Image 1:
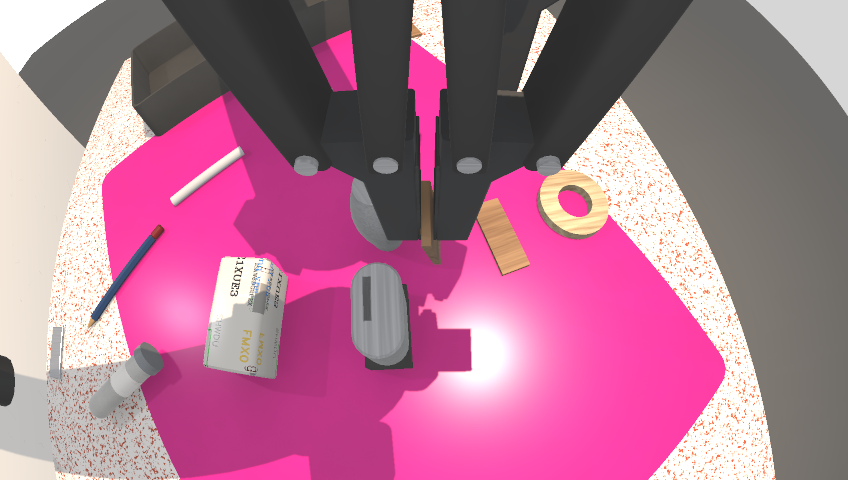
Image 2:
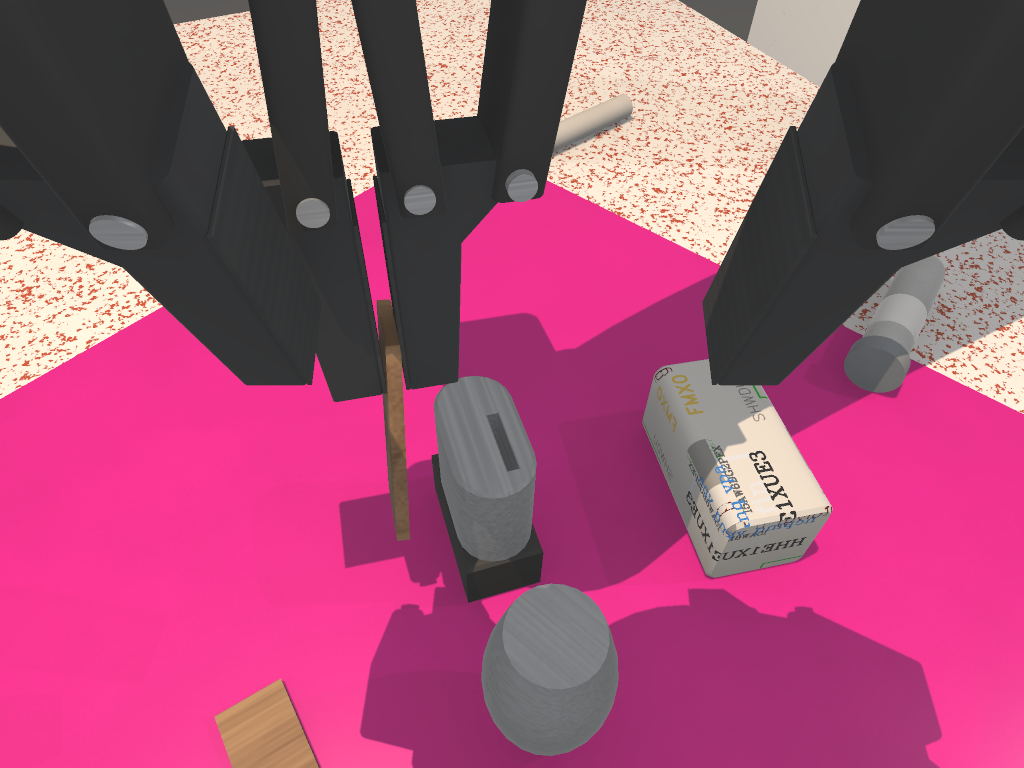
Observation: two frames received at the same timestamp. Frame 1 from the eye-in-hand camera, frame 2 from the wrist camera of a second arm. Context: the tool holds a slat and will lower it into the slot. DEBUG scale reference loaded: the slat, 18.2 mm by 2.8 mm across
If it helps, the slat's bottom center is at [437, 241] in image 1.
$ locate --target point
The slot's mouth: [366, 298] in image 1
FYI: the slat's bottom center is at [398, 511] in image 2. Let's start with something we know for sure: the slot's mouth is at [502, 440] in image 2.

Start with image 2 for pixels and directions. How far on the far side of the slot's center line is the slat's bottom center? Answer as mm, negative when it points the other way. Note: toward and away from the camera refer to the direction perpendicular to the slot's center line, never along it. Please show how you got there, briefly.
Image 2: bottom at [398, 511], slot at [502, 440]
Image 1: bottom at [437, 241], slot at [366, 298]
Let g be the gap along the axis, d the offset away from image 2's camera, and s the offset to the right in image 2
s ≈ -25.9 mm
In image 2 it looks -16.0 mm out along the axis: 0.59 g + 0.8 d + 0.09 s = -16.0
In image 1 it looks 4.6 mm out along the axis: 0.31 g - 0.73 d + 0.61 s = 4.6
Solving: g = 9.3 mm, d = -24.0 mm
=> -24.0
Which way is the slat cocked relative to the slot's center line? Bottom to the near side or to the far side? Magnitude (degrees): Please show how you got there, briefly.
Bottom at [398, 511]
30 mm back along its center line: [392, 400]
If it were straight, that would be at [383, 429]
The difference has a component of 31.5 px to the far side
At about 4.0 px/mm, that's 31.5 / 4.0 = 7.9 mm
Its tail end leans asin(7.9 / 30) = 15° that way, so its bottom points to the near side
=> Near side, 15°
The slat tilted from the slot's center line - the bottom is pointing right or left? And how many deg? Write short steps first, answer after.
Bottom at [398, 511]
30 mm back along its center line: [392, 400]
If it were straight, that would be at [383, 429]
The difference has a component of 8.9 px right
At about 5.18 px/mm, that's 8.9 / 5.18 = 1.7 mm
Its tail end leans asin(1.7 / 30) = 3° that way, so its bottom points left
=> Left, 3°
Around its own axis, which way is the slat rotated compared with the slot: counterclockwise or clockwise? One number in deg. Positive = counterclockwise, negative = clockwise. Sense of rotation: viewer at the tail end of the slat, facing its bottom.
-4
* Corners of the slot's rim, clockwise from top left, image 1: [362, 276], [370, 276], [371, 320], [363, 320]
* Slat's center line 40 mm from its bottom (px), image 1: [428, 219]
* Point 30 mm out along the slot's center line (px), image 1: [352, 273]
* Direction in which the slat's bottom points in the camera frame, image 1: [0.09, 0.17, 0.98]
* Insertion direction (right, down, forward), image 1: [0.00, 0.42, 0.91]
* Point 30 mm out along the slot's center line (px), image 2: [503, 361]
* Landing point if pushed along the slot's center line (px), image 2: [402, 532]
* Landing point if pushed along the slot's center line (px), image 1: [436, 251]
